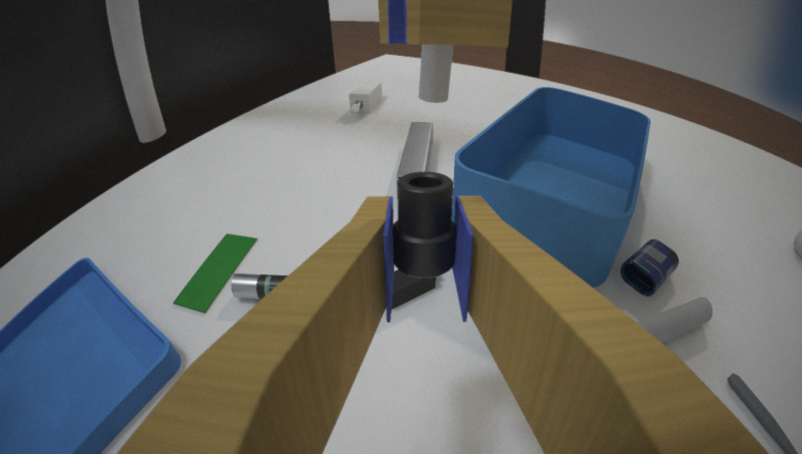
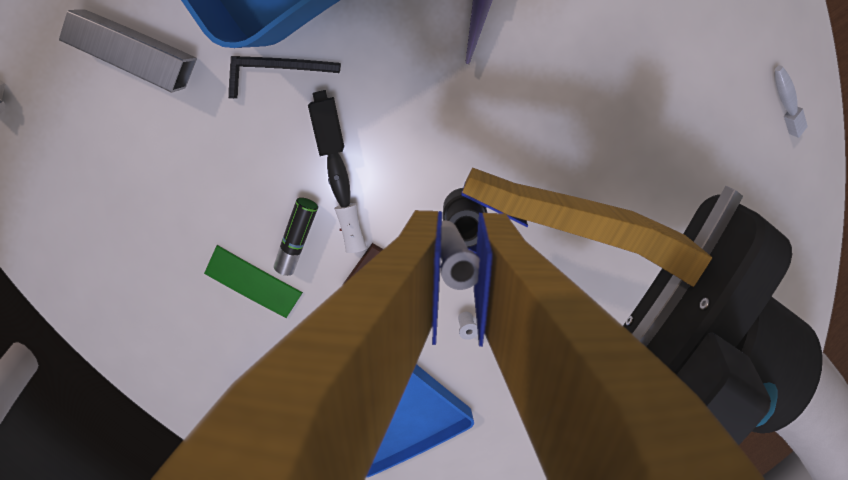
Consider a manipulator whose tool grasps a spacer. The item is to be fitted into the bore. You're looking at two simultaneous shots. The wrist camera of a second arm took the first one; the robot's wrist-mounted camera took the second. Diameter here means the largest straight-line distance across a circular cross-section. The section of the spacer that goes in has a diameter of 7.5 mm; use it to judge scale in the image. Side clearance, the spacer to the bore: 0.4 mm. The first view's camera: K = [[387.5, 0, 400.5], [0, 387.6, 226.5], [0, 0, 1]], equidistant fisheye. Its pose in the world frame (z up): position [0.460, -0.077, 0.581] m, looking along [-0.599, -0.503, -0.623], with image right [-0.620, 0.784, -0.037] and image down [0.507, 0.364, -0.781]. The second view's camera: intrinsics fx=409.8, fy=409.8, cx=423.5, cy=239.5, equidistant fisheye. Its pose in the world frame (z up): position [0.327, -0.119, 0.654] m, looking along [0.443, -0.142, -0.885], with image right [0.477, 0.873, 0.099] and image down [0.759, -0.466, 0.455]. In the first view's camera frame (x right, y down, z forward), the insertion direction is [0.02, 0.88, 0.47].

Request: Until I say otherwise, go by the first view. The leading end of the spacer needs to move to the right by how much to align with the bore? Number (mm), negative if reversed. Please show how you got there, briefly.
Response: Tip at (433, 97), bore at (425, 180)
Gap along the axis ≈ 19.2 mm
Pushed straight in, it lands at (432, 168)
Its miss has a component of 7.1 px to the right
Scale that way ≈ 3.87 px/mm
Offset = 7.1 / 3.87 = 1.8 mm
Answer: -1.8
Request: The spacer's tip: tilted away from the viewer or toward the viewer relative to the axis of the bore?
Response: away
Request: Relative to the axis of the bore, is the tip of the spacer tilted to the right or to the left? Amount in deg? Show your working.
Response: Tip at (433, 97)
10 mm back along its center line: (436, 60)
If it were straight, that would be at (433, 59)
The difference has a component of 3.0 px to the right
At about 4.07 px/mm, that's 3.0 / 4.07 = 0.7 mm
Its back end leans asin(0.7 / 10) = 4° that way, so its tip points to the left
Answer: 4 degrees left
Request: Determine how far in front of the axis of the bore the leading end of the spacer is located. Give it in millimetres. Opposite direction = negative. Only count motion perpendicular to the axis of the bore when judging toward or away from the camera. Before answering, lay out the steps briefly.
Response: The first view: tip at (433, 97), bore at (425, 180)
The second view: tip at (444, 232), bore at (466, 228)
Let g be the gap along the axis, d the offset away from the first view's camera, and s the offset to the right in the first view
s ≈ 1.8 mm
In the first view it looks 21.2 mm out along the axis: 0.93 g + 0.36 d = 21.2
In the second view it looks -6.5 mm across the axis (right is positive): -0.83 d + 0.56 s = -6.5
Solving: g = 19.3 mm, d = 9.0 mm
Answer: -9.0
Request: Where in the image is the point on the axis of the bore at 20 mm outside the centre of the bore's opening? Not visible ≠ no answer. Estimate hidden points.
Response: (425, 100)
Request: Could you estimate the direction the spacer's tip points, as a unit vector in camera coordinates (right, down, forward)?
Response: [-0.05, 0.79, 0.61]
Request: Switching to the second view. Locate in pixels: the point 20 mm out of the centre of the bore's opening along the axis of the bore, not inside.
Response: (468, 252)
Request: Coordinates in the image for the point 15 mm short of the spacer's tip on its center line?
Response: (454, 253)
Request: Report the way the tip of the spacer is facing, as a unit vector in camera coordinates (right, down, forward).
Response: [-0.12, -0.38, 0.92]
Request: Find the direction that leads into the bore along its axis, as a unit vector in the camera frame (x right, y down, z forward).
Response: [0.06, -0.37, 0.93]
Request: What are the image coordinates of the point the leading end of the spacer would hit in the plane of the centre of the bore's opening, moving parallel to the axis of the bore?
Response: (445, 212)
